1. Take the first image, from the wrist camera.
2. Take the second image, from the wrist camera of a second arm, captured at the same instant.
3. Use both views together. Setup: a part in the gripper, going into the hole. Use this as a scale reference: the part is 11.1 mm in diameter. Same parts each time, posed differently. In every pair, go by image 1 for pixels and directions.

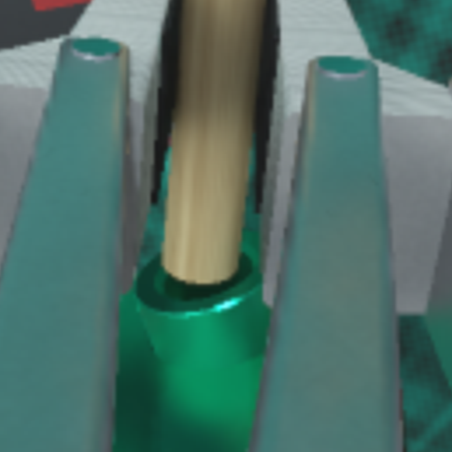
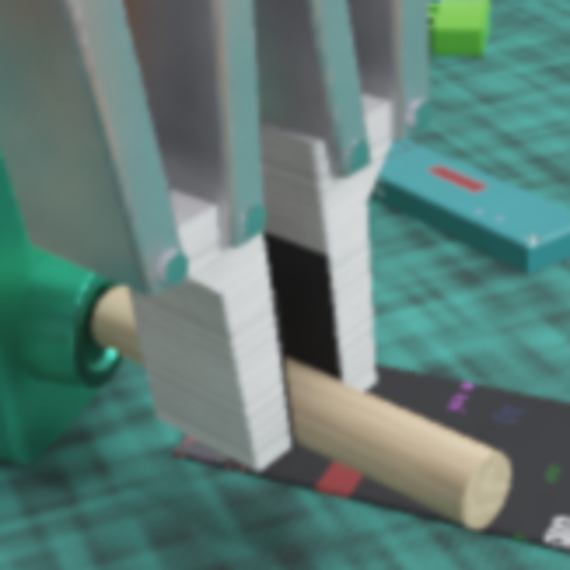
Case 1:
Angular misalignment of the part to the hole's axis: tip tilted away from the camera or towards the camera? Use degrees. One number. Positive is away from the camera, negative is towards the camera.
6
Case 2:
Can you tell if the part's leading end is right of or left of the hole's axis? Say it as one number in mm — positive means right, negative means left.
0
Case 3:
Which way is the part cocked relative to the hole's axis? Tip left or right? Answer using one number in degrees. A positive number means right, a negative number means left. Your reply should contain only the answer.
-20

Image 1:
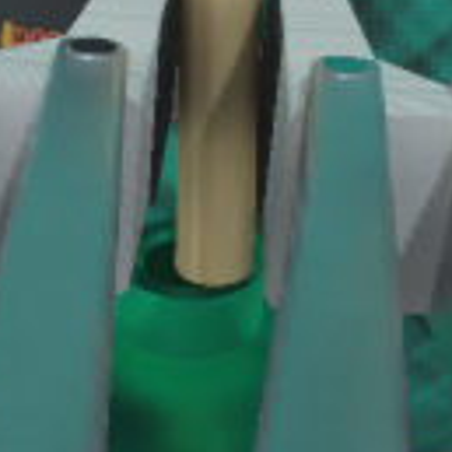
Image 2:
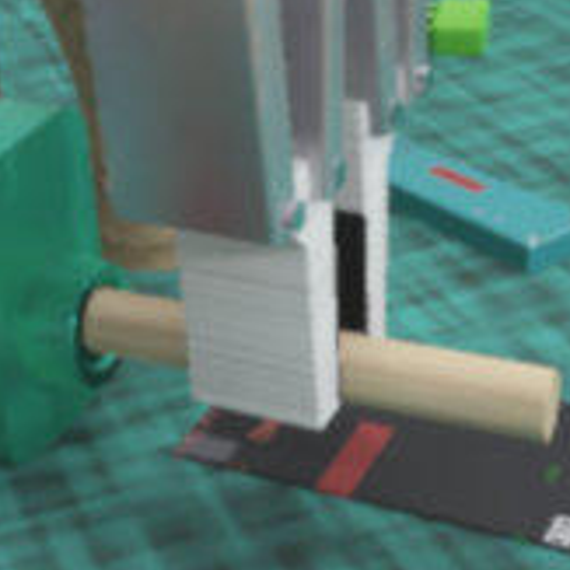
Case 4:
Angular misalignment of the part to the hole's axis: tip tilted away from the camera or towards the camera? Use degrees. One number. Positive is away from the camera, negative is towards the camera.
-2
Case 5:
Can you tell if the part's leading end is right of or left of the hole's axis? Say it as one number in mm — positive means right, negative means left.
4
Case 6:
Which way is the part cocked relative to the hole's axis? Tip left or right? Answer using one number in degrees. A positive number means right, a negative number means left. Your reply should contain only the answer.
1

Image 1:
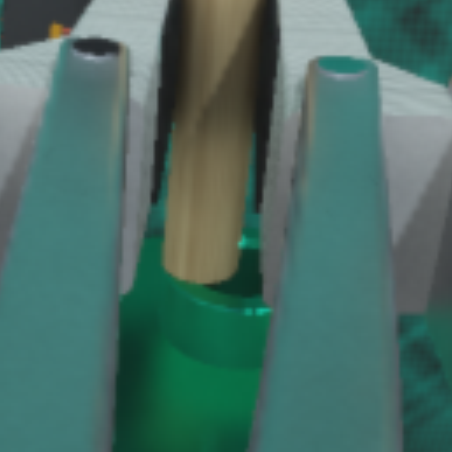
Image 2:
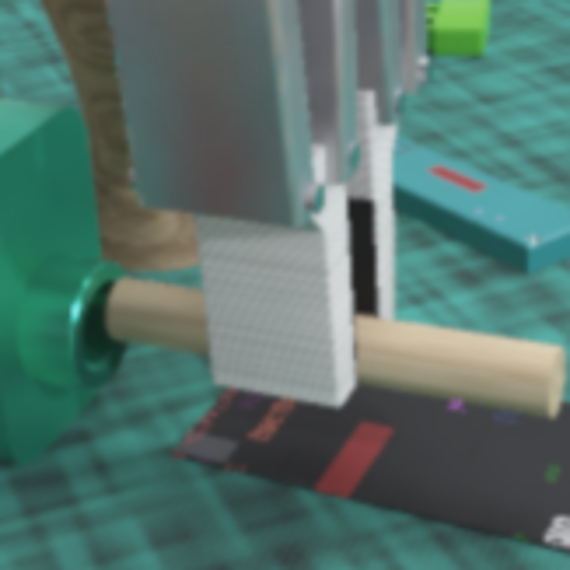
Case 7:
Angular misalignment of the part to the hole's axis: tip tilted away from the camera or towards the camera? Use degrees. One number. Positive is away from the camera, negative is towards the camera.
0
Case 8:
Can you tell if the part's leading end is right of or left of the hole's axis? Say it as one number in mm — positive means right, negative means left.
-6
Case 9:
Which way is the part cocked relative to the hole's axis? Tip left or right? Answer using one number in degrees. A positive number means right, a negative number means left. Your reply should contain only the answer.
0

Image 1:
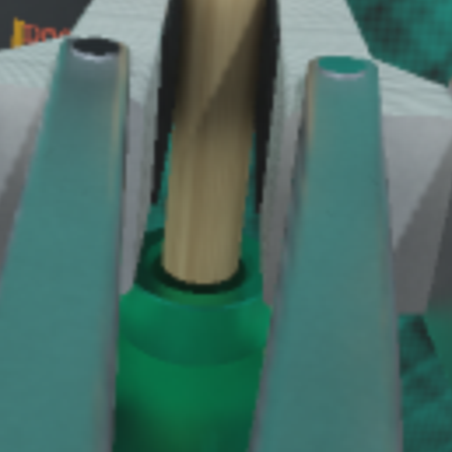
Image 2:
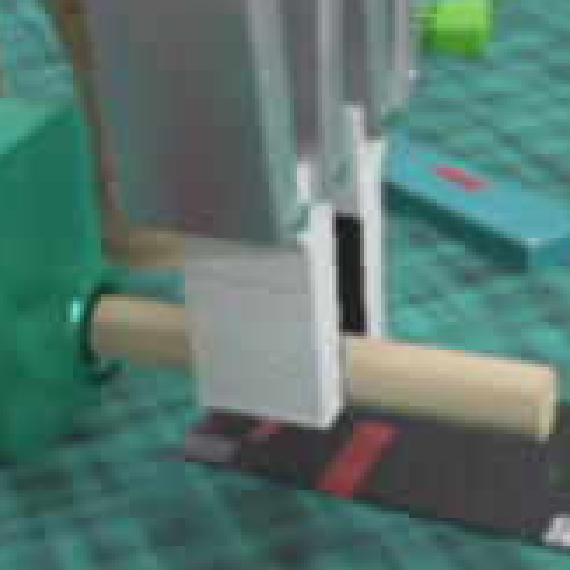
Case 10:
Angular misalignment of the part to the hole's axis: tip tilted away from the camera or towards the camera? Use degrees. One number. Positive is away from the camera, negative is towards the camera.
0
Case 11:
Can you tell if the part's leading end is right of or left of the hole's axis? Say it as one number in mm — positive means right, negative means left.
0
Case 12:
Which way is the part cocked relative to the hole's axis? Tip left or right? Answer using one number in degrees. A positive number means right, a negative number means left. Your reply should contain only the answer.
0

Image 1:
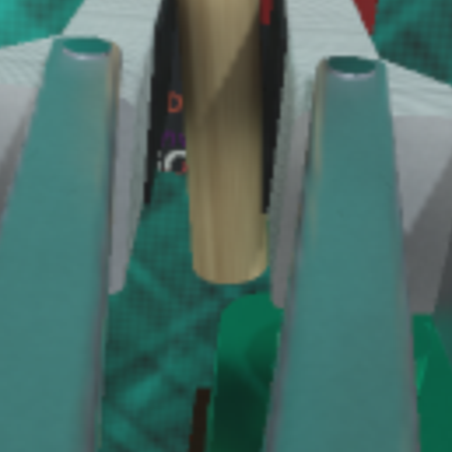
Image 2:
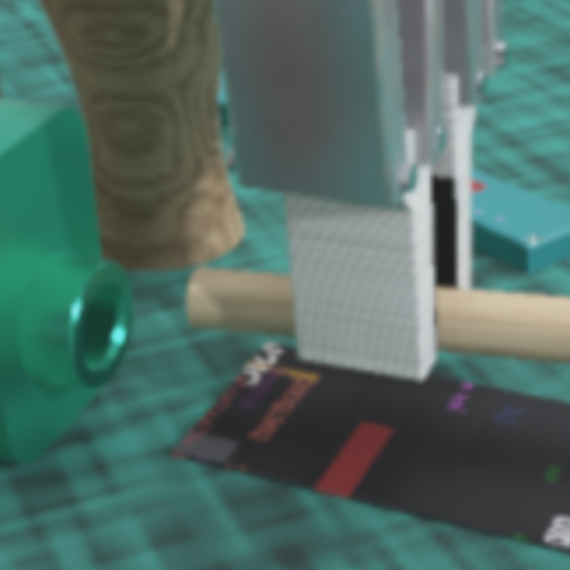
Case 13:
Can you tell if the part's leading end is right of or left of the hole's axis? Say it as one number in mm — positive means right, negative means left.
-20
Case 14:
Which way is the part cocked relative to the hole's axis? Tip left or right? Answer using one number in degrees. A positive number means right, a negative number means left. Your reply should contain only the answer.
7
